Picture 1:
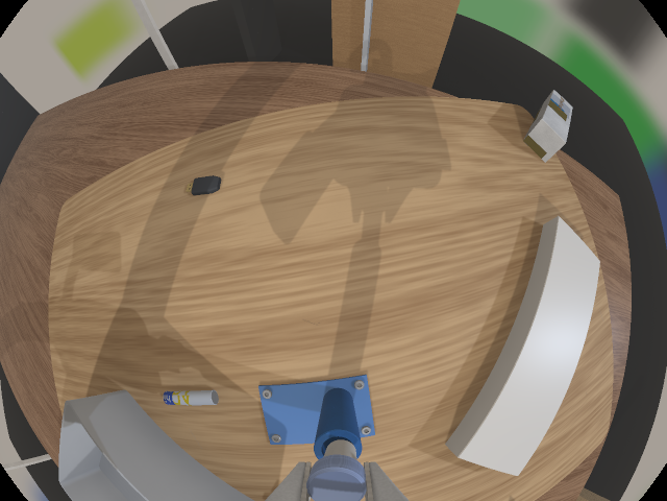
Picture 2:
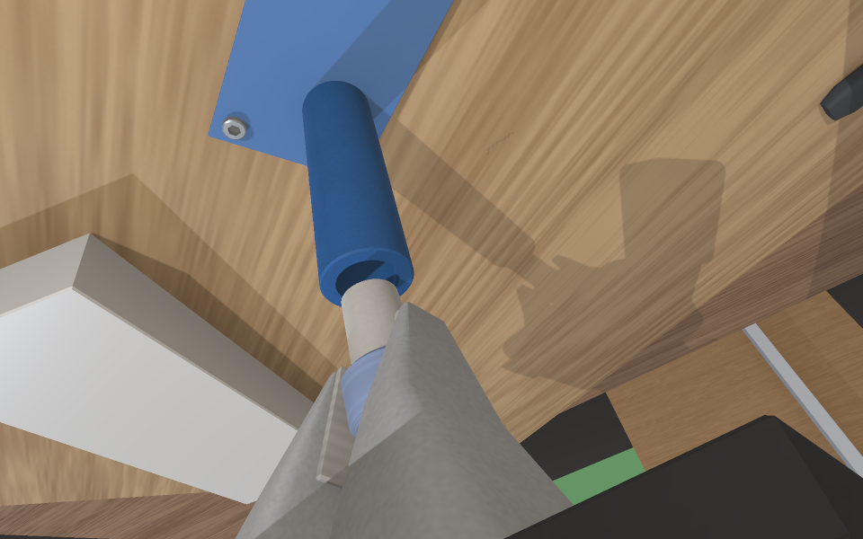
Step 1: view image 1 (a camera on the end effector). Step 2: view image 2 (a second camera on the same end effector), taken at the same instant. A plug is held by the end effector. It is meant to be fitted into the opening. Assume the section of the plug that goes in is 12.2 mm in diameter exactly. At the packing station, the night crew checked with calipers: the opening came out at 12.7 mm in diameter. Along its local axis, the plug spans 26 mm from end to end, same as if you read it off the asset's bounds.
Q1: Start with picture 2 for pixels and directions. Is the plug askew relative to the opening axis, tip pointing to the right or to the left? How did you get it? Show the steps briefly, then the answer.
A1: Tip at (369, 298)
10 mm back along its center line: (381, 339)
If it were straight, that would be at (377, 341)
The difference has a component of 3.7 px to the right
At about 5.54 px/mm, that's 3.7 / 5.54 = 0.7 mm
Its tail end leans asin(0.7 / 10) = 4° that way, so its tip points to the left
Answer: left
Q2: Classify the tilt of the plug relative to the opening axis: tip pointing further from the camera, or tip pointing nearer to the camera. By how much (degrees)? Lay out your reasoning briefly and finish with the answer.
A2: Tip at (369, 298)
10 mm back along its center line: (381, 339)
If it were straight, that would be at (377, 341)
The difference has a component of 0.8 px nearer to the camera
At about 2.96 px/mm, that's 0.8 / 2.96 = 0.3 mm
Its tail end leans asin(0.3 / 10) = 2° that way, so its tip points further from the camera
Answer: 2° further
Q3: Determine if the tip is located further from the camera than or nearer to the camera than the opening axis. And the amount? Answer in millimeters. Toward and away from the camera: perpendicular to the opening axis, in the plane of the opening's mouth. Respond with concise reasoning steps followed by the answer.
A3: Picture 2: tip at (369, 298), opening at (367, 282)
Picture 1: tip at (341, 451), opening at (337, 449)
Let g be the gap along the axis, d the offset away from picture 2's camera, and s the offset to the right in picture 2
s ≈ -0.2 mm
In picture 2 it looks 3.2 mm out along the axis: 0.77 g + 0.64 d = 3.2
In picture 1 it looks 0.9 mm out along the axis: 0.5 g - 0.55 d - 0.66 s = 0.9
Solving: g = 3.0 mm, d = 1.4 mm
Answer: 1.4 mm further
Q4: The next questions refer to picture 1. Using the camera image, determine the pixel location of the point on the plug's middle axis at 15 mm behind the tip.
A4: (338, 471)
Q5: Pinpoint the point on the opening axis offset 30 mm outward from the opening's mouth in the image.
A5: (337, 495)
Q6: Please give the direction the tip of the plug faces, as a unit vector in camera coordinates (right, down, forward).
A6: [0.08, 0.31, 0.95]
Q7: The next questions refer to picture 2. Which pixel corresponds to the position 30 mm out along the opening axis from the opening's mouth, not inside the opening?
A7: (394, 426)
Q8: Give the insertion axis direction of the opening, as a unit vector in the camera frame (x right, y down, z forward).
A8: [-0.22, -0.74, 0.63]
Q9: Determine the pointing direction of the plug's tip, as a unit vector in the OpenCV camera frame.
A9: [-0.29, -0.71, 0.64]
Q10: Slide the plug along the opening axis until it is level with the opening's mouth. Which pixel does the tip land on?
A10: (367, 286)
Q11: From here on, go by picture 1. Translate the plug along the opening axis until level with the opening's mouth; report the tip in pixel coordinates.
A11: (341, 448)
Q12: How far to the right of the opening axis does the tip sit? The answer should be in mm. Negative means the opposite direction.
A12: 1.2
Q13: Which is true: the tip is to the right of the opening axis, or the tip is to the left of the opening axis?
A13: right
